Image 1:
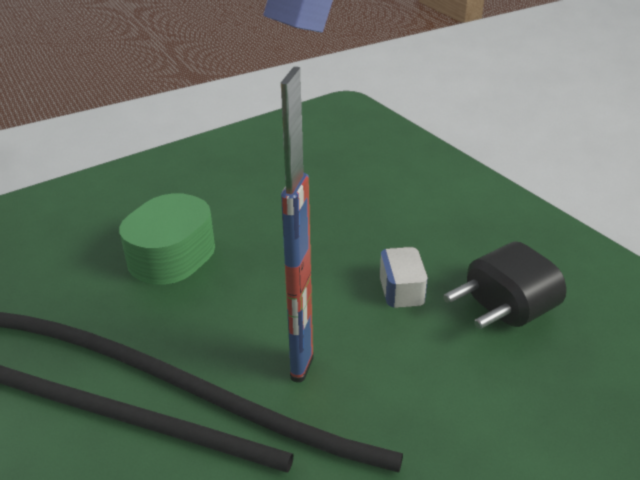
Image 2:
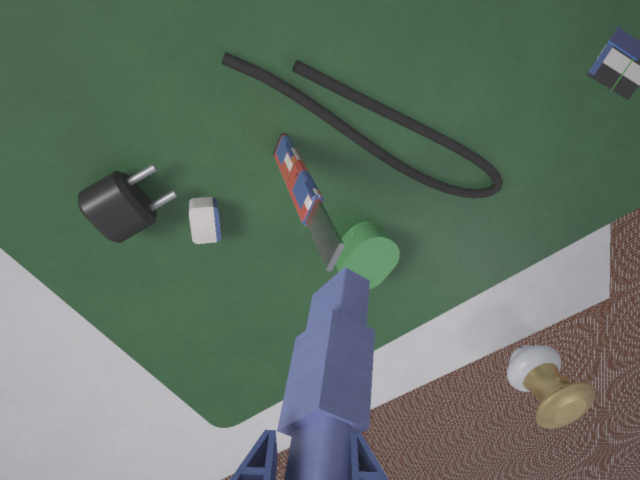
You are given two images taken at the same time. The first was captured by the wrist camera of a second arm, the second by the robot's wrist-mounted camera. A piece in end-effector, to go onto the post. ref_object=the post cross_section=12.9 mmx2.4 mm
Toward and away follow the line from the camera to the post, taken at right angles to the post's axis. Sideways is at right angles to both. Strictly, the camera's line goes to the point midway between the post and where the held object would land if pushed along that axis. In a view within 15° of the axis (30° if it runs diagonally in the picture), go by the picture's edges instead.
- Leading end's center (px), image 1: [293, 24]
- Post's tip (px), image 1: [290, 75]
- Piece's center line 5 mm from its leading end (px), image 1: [299, 7]
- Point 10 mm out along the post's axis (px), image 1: [289, 42]
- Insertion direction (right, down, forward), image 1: [0.01, 0.80, 0.61]
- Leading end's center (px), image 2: [340, 288]
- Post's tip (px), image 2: [335, 257]
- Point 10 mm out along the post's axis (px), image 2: [342, 272]
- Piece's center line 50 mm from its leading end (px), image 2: [321, 429]
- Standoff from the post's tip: 13.8 mm
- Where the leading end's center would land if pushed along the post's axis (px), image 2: [330, 266]
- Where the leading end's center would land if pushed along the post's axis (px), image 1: [295, 69]
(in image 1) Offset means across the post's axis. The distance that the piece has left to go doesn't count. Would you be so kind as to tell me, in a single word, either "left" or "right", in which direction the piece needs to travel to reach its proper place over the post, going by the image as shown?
left
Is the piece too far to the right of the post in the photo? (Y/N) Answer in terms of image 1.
Y
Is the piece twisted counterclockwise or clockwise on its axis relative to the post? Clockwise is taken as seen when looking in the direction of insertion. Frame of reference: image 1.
Clockwise
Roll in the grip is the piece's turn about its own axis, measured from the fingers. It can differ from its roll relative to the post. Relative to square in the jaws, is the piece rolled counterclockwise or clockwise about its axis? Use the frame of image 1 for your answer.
Clockwise
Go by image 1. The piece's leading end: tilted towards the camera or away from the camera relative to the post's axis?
Towards
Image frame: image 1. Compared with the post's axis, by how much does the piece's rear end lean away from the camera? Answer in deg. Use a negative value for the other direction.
16
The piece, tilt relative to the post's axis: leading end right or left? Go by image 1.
Left
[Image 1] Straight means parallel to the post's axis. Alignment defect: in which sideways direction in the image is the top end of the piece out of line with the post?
Right
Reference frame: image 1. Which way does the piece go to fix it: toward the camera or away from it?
Toward the camera, 3.9 mm.
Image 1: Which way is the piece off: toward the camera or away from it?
Away from the camera, 3.9 mm.
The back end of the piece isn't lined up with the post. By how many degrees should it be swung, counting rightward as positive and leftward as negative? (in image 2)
+25°
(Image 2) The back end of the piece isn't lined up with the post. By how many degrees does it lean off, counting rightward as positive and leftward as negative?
-25°
